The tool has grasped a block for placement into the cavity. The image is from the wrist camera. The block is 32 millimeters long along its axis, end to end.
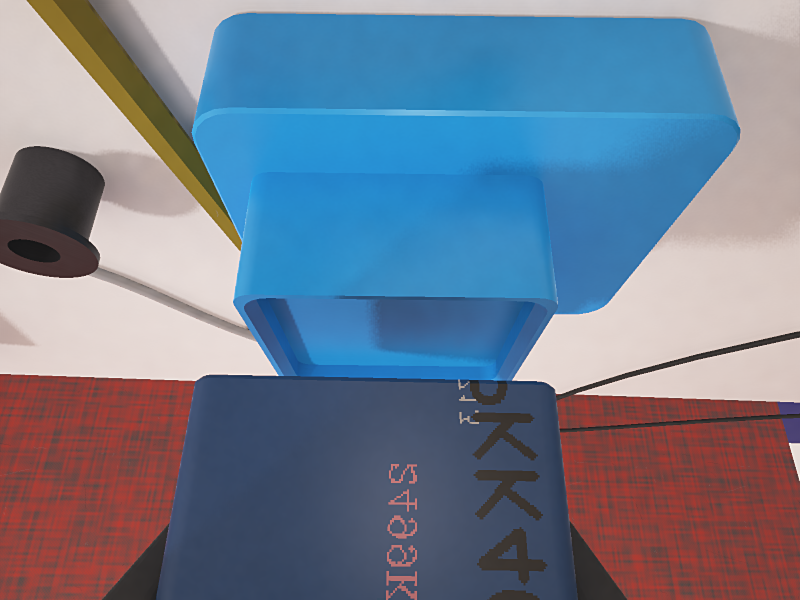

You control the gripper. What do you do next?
Move the block 3.1 mm right and 16.7 mm farther from the camera. Then push it straight in.

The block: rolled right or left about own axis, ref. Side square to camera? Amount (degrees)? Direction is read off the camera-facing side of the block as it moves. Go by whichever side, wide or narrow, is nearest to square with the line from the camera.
Left, 1.4 deg
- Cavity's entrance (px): [395, 353]
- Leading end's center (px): [378, 419]
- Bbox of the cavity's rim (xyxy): [250, 302, 540, 388]
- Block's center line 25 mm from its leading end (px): [373, 574]
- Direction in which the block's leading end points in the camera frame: [0.02, -0.90, 0.43]
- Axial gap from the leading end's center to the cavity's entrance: 18.6 mm
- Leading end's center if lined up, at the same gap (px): [394, 438]
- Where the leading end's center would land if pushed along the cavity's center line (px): [381, 324]
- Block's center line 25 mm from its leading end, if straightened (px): [374, 574]
